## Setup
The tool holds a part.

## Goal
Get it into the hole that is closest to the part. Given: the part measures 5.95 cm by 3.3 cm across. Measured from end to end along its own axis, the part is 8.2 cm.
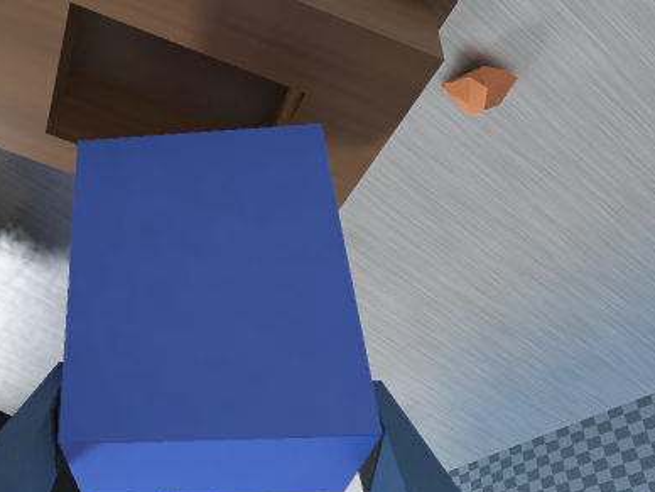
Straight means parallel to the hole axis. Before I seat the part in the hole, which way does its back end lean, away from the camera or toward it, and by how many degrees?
Away from the camera, by 7 degrees.
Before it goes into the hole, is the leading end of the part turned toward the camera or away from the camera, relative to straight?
toward
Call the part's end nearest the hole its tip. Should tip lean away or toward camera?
away
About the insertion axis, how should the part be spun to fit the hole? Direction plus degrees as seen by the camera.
CW 20°
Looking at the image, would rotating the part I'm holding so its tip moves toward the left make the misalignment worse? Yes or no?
Yes
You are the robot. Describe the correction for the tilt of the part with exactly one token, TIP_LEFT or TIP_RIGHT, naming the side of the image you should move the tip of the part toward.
TIP_RIGHT
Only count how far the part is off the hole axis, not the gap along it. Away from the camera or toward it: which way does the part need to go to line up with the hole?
toward
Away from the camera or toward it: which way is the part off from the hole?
away
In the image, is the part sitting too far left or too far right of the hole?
Right
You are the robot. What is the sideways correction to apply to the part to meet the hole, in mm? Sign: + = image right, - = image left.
-12 mm
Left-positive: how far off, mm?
-12 mm
